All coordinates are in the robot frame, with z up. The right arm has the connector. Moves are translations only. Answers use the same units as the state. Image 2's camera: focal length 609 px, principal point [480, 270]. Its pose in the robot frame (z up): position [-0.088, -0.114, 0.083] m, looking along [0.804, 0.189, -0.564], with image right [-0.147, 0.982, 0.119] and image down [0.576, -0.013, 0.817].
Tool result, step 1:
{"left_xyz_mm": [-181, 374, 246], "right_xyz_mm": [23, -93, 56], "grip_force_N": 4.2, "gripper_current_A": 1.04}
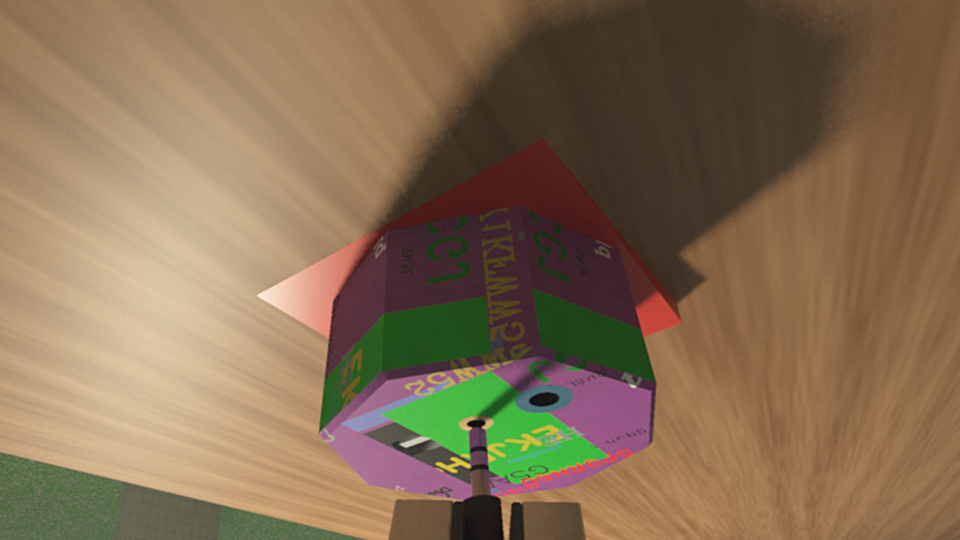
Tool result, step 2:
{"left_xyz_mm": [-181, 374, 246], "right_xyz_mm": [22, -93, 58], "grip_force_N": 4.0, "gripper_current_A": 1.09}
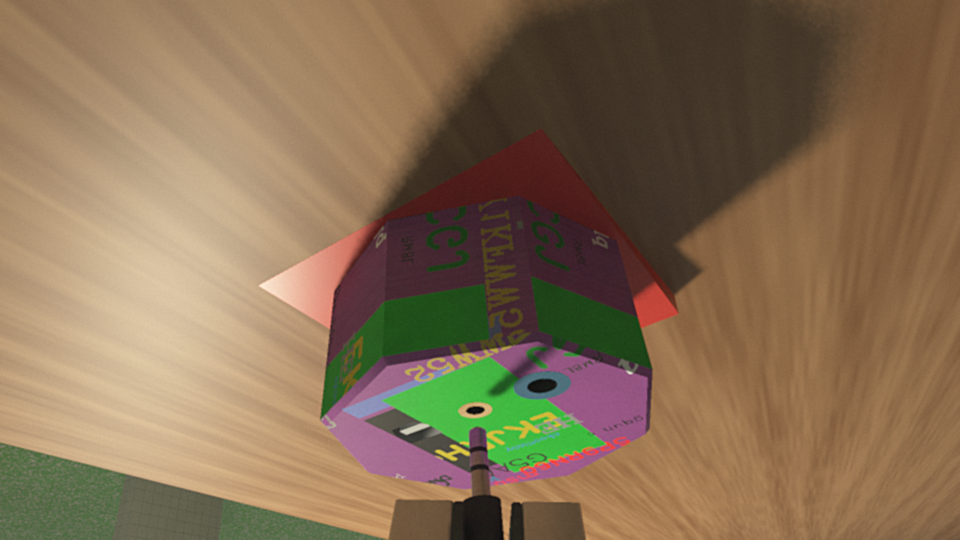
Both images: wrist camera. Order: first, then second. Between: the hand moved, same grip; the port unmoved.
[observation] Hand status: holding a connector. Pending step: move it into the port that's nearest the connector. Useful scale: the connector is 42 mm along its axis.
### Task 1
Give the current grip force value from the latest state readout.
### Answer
4.0 N
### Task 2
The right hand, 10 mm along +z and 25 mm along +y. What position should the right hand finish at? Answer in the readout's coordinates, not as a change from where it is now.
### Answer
[22, -68, 68]
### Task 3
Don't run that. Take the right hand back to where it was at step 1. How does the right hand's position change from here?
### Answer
[1, 0, -2]
